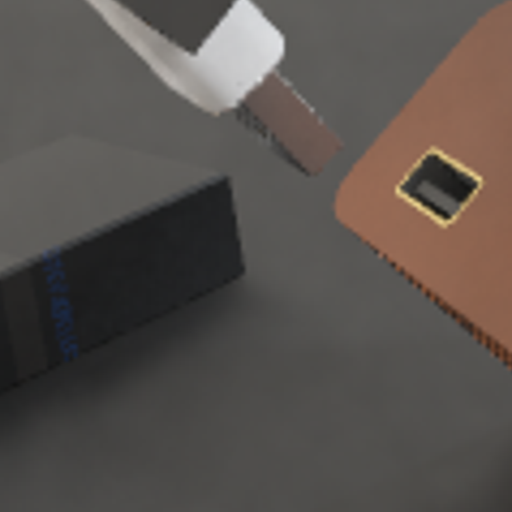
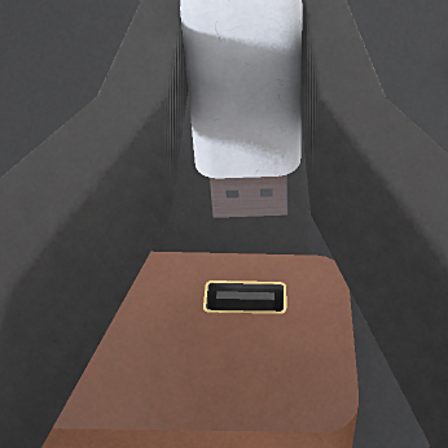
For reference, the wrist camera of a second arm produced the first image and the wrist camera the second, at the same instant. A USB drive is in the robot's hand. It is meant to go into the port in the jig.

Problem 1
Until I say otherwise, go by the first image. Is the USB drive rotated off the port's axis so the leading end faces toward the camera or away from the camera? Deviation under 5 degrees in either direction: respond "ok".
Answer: ok
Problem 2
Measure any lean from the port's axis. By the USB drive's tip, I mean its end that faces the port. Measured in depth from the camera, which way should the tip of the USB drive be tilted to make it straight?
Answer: Toward the camera
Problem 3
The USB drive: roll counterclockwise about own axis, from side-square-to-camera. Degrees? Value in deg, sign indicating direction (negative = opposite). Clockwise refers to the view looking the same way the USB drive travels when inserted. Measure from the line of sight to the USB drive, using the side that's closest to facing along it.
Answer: 7
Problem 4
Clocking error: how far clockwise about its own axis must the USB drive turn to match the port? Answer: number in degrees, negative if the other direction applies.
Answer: 2
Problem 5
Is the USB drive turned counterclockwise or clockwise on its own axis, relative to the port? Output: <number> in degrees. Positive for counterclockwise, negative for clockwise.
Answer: 2
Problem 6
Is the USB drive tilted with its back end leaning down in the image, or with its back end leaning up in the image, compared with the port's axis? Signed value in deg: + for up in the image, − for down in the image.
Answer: 5
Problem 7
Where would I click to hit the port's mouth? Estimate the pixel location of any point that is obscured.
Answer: (439, 186)
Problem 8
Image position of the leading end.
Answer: (303, 145)
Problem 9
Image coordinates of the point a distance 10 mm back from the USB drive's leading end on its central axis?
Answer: (241, 79)
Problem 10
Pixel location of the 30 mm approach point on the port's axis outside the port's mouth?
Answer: (235, 2)
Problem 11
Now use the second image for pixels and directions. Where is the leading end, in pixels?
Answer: (250, 205)
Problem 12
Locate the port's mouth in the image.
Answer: (245, 297)
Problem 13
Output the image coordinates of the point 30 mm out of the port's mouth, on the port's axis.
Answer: (250, 158)
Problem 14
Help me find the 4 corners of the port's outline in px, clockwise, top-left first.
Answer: (208, 282), (283, 284), (283, 311), (205, 310)
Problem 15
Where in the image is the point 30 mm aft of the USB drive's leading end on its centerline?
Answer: (244, 64)
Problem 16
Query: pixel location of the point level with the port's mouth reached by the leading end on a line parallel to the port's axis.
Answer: (248, 267)
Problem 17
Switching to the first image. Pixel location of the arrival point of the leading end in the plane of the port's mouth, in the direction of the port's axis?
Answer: (400, 231)
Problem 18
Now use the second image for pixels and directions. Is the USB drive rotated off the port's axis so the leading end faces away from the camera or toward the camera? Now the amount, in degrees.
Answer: away, 5 degrees
